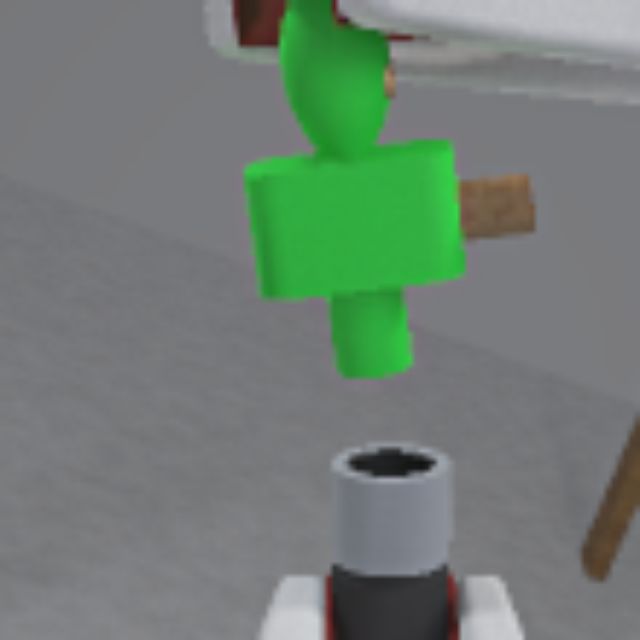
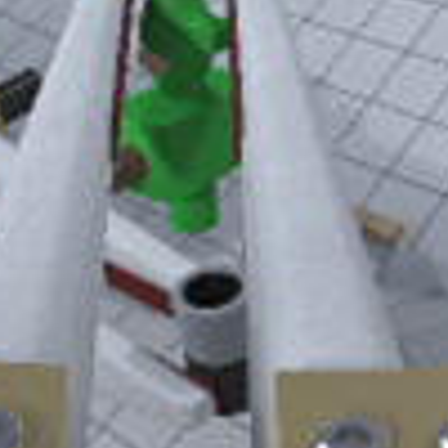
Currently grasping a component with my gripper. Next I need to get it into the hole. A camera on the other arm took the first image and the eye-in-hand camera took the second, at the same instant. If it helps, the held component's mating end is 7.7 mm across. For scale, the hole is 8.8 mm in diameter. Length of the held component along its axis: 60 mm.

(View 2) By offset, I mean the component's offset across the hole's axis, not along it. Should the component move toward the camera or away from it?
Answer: toward

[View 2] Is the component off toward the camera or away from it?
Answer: away

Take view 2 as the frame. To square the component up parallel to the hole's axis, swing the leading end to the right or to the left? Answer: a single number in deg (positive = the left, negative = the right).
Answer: -5

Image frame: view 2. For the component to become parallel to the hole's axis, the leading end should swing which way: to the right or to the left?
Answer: Right

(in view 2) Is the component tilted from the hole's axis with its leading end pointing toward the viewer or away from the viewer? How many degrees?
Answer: 5 degrees toward
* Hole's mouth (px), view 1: (390, 462)
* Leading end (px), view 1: (374, 367)
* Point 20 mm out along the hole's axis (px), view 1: (390, 275)
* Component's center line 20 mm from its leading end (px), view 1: (349, 173)
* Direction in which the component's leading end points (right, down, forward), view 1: [0.12, 0.96, 0.27]
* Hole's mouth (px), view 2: (211, 289)
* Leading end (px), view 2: (193, 221)
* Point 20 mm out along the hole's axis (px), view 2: (192, 186)
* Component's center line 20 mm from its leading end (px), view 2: (183, 104)
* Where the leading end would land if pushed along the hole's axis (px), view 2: (204, 276)
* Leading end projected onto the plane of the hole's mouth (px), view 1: (374, 472)
